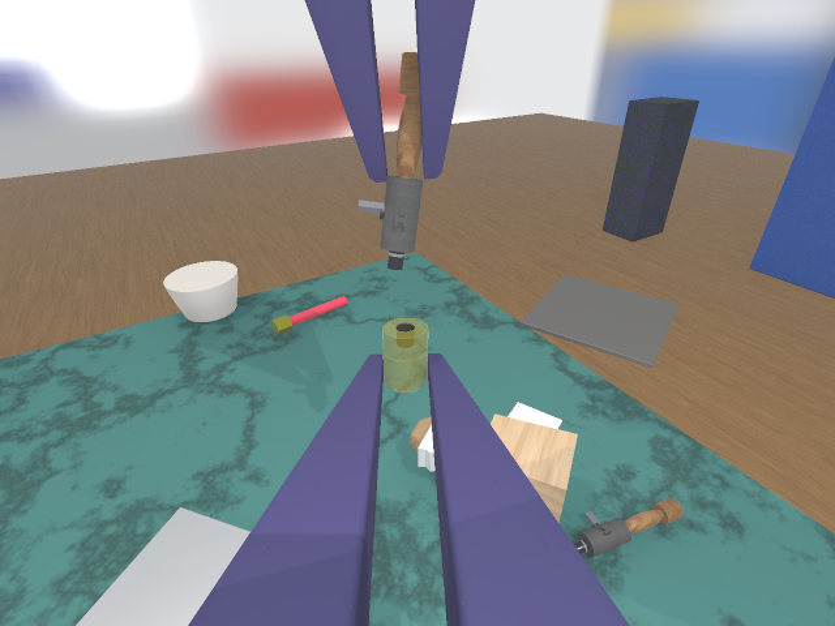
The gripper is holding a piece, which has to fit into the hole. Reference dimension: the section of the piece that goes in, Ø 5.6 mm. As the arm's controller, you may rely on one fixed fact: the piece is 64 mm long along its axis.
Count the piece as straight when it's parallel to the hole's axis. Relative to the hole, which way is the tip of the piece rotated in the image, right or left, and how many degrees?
Left, 7 degrees

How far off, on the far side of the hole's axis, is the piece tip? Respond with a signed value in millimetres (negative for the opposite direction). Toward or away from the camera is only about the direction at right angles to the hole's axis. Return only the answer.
-1.5

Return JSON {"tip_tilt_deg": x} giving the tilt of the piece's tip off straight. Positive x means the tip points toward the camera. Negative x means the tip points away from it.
{"tip_tilt_deg": 5}

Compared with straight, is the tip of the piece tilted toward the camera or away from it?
The tip is tilted 5° toward the camera.
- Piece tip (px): x=395, y=268
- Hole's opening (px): x=405, y=327
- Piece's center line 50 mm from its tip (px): x=413, y=108
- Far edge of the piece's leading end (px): x=395, y=266
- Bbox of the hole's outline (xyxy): [396, 323, 414, 331]
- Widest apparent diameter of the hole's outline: 17 px
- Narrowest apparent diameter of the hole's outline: 8 px
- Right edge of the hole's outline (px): x=414, y=327
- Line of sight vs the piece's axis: 77°
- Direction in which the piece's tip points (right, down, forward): [-0.13, 0.94, 0.32]

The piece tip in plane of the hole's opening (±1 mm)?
No
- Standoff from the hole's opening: 23.1 mm
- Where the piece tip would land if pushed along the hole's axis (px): x=396, y=329
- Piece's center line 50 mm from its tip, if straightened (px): x=392, y=105
